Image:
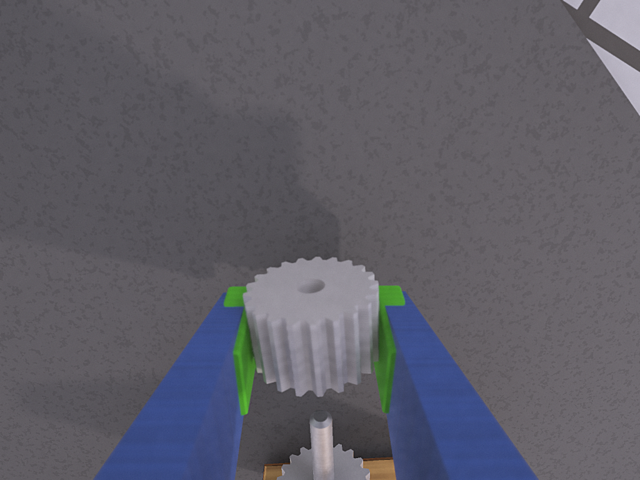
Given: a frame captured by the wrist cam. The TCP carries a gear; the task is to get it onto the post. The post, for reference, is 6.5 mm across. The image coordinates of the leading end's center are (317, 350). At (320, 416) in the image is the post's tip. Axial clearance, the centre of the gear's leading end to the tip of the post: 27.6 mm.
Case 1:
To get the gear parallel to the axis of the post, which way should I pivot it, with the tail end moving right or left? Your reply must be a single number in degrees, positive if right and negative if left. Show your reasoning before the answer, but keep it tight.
Leading end at (317, 350)
10 mm back along its center line: (313, 316)
If it were straight, that would be at (315, 317)
The difference has a component of 1.6 px left
At about 4.16 px/mm, that's 1.6 / 4.16 = 0.4 mm
Its tail end leans asin(0.4 / 10) = 2° that way, so its leading end points right
=> 2
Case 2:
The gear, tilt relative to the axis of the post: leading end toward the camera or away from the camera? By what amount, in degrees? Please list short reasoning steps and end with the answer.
If it were straight, the gear would be seen about 49° from end-on
It's seen about 52° from end-on
Its tail end leans 52 - 49 = 3° away from the camera, so its leading end points toward the camera
=> 3° toward
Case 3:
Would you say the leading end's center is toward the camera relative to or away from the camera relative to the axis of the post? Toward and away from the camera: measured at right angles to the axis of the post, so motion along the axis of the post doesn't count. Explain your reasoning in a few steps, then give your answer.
Leading end at (317, 350), post at (320, 416)
Gap along the axis ≈ 27.6 mm
Pushed straight on, it lands at (321, 427)
Its miss has a component of 11.4 px toward the camera
Scale that way ≈ 2.94 px/mm
Offset = 11.4 / 2.94 = 3.9 mm
=> toward
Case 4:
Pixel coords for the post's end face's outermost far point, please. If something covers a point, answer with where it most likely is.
(320, 410)
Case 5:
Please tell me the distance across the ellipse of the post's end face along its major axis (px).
14
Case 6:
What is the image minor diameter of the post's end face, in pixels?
12
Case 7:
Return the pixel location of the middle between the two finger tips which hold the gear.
(314, 315)
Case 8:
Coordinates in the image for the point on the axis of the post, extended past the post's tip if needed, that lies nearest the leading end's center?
(316, 340)
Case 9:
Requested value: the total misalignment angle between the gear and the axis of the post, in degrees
3
